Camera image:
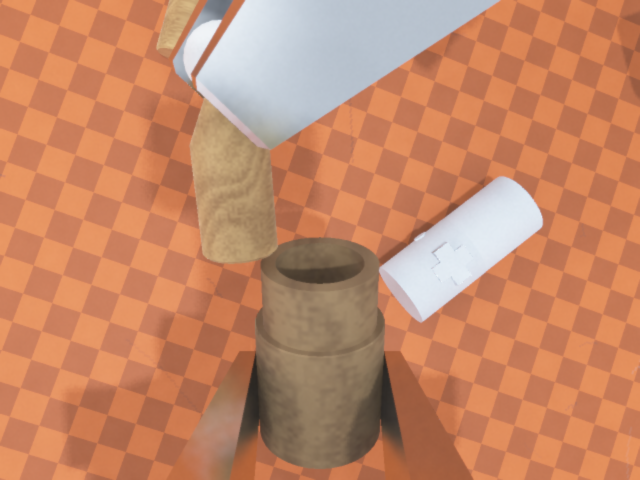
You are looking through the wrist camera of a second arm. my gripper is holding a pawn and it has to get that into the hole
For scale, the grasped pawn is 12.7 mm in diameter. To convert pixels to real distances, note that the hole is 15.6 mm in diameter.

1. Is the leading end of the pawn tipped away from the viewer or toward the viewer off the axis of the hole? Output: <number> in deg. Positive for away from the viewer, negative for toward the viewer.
-7
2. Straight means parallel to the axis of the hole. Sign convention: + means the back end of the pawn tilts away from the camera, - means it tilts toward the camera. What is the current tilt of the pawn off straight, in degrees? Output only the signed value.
+7
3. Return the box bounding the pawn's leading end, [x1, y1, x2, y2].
[206, 240, 275, 263]
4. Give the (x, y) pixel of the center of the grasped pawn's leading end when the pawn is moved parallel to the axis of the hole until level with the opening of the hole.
[241, 269]
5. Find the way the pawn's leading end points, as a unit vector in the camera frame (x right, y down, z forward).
[0.06, 0.95, 0.32]
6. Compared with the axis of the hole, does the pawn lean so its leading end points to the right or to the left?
Right
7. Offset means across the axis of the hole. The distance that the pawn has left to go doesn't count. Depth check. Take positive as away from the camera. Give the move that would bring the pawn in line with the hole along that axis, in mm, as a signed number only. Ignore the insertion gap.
+1.9
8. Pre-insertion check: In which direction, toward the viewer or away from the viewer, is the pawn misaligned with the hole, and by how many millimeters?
Toward the viewer, 1.9 mm
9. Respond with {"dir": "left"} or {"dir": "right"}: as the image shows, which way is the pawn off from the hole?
{"dir": "left"}
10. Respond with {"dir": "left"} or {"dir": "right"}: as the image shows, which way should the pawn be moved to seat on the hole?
{"dir": "right"}
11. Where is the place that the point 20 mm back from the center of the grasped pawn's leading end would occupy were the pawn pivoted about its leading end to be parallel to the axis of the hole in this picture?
[234, 136]
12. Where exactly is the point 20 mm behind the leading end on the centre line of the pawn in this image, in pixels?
[228, 133]
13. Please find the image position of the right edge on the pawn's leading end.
[275, 248]
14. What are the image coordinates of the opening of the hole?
[319, 262]
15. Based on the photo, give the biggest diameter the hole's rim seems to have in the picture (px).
89
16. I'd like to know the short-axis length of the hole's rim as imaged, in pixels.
41
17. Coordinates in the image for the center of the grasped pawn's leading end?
[240, 251]
